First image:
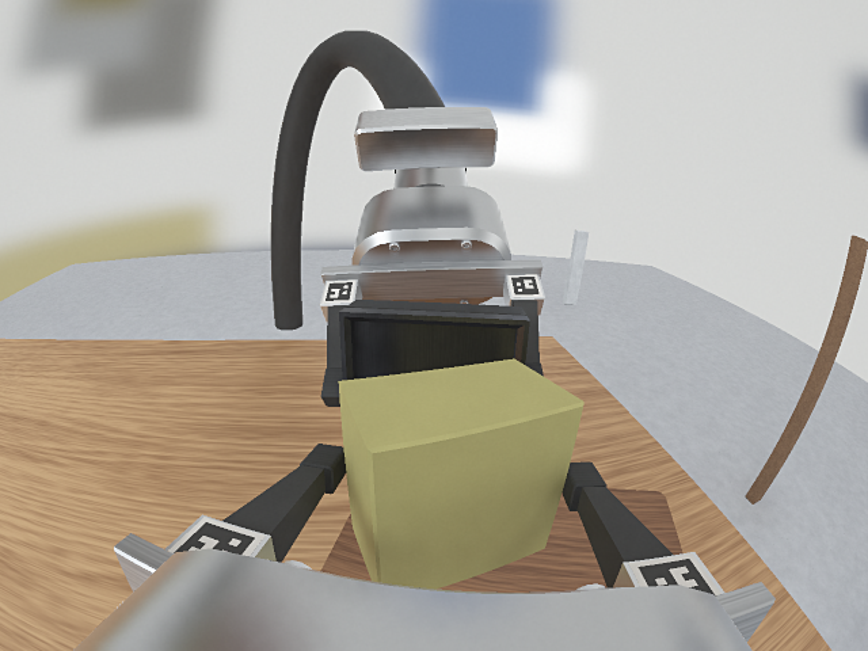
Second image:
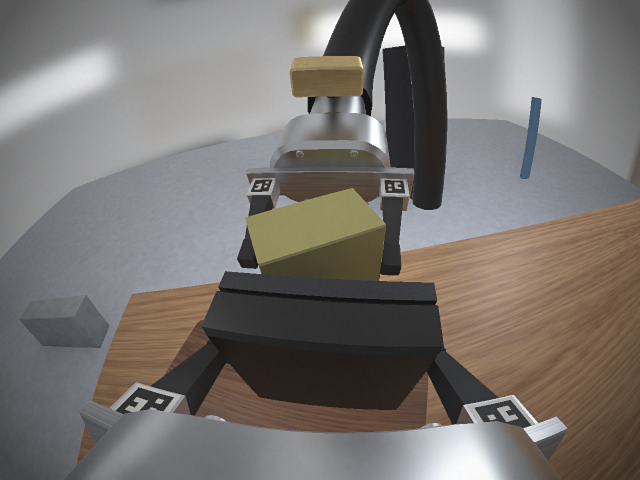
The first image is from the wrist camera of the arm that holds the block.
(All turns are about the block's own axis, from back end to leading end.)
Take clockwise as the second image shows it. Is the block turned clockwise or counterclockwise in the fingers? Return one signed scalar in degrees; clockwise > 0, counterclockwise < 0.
0
